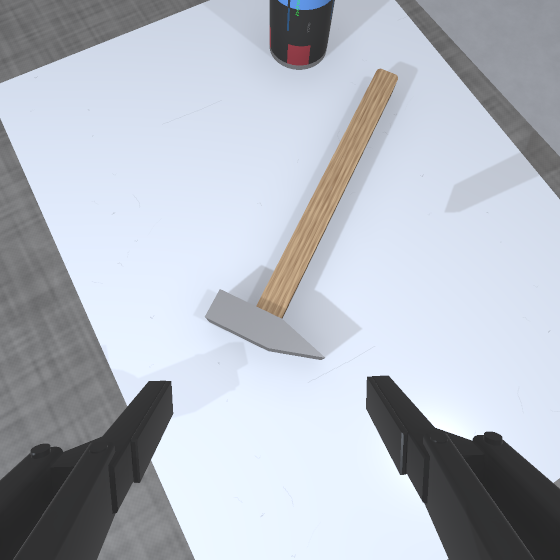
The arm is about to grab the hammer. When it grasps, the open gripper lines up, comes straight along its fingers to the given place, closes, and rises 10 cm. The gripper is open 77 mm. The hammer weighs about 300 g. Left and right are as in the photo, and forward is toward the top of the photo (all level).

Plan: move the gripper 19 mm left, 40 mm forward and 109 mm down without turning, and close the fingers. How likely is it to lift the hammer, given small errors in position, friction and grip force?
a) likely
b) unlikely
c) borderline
b
